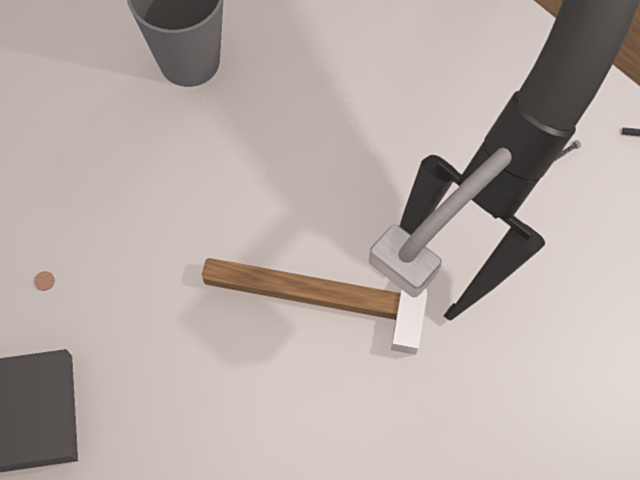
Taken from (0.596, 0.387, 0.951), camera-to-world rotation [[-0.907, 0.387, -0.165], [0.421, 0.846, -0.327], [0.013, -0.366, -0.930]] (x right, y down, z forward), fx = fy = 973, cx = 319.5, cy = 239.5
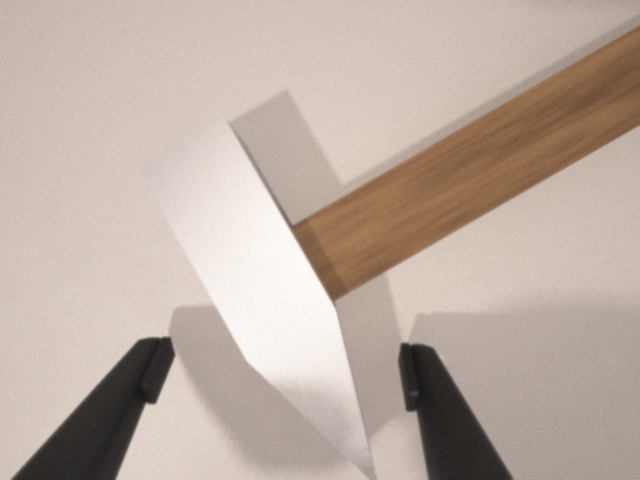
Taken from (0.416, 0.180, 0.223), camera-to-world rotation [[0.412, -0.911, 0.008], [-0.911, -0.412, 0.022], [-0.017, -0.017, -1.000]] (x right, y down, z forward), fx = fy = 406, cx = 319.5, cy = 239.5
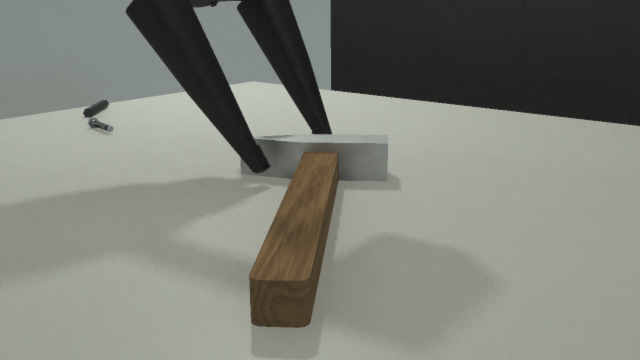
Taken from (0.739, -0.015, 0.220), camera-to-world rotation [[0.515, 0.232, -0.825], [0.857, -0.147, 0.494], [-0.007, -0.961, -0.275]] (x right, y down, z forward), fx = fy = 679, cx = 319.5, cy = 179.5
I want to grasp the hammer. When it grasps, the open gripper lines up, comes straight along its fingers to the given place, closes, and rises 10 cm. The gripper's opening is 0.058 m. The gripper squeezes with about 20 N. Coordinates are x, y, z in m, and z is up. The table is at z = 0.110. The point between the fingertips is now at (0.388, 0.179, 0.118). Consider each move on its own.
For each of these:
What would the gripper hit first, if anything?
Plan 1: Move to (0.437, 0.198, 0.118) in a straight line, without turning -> The hammer
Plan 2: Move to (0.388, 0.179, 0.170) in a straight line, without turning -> Nothing
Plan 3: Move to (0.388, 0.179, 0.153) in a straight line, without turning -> Nothing
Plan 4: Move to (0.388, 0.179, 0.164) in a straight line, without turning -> Nothing
